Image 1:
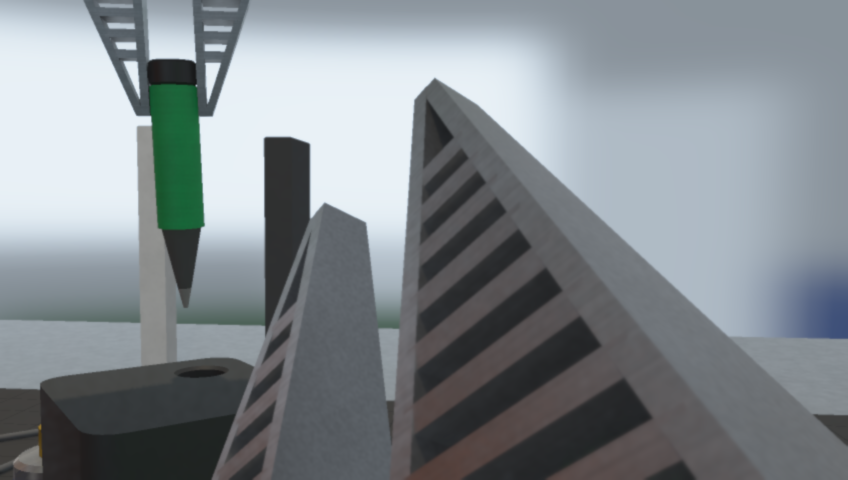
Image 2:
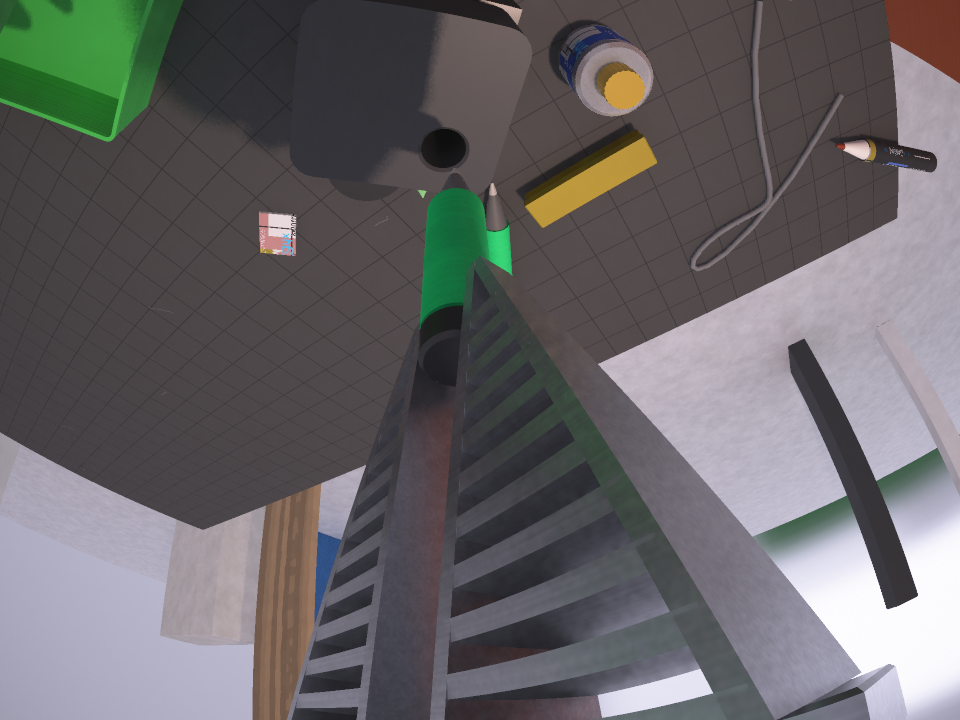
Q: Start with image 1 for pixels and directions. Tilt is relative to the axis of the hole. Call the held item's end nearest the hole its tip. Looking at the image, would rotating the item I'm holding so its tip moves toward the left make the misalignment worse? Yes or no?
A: No

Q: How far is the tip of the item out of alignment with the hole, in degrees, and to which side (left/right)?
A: 2 degrees, right

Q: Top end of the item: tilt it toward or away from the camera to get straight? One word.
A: away

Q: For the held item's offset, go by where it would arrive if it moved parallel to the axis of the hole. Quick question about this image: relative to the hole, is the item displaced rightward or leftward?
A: It's displaced leftward.

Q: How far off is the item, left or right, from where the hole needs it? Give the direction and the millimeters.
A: 5 mm left

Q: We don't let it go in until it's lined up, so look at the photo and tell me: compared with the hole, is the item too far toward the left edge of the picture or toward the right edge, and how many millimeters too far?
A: Toward the left edge, 5 mm
